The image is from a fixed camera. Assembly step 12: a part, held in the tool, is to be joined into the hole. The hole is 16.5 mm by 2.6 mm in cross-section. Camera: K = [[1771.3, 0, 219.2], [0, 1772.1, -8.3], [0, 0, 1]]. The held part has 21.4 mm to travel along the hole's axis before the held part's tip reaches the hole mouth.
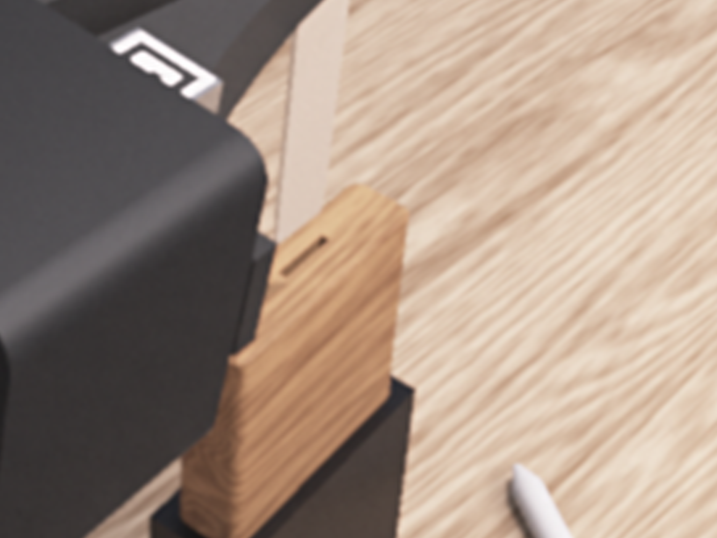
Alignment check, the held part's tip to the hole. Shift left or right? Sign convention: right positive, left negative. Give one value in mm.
+1.8

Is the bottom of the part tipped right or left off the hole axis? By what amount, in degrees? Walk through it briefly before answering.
Bottom at (297, 227)
50 mm back along its center line: (316, 53)
If it were straight, that would be at (310, 40)
The difference has a component of 7.8 px right
At about 5.04 px/mm, that's 7.8 / 5.04 = 1.5 mm
Its upper end leans asin(1.5 / 50) = 2° that way, so its bottom points left
Answer: Left, 2 deg

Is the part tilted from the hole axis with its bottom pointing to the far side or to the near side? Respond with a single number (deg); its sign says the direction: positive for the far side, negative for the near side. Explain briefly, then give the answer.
Bottom at (297, 227)
50 mm back along its center line: (316, 53)
If it were straight, that would be at (310, 40)
The difference has a component of 12.3 px to the near side
At about 2.97 px/mm, that's 12.3 / 2.97 = 4.1 mm
Its upper end leans asin(4.1 / 50) = 5° that way, so its bottom points to the far side
Answer: +5

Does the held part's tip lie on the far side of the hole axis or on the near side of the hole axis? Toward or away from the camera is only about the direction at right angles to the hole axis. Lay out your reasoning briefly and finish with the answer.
Bottom at (297, 227), hole at (303, 255)
Gap along the axis ≈ 21.4 mm
Pushed straight in, it lands at (292, 299)
Its miss has a component of 45.4 px to the near side
Scale that way ≈ 3.08 px/mm
Offset = 45.4 / 3.08 = 14.7 mm
Answer: Near side

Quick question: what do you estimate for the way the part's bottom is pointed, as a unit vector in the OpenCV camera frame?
[-0.05, 0.77, 0.63]
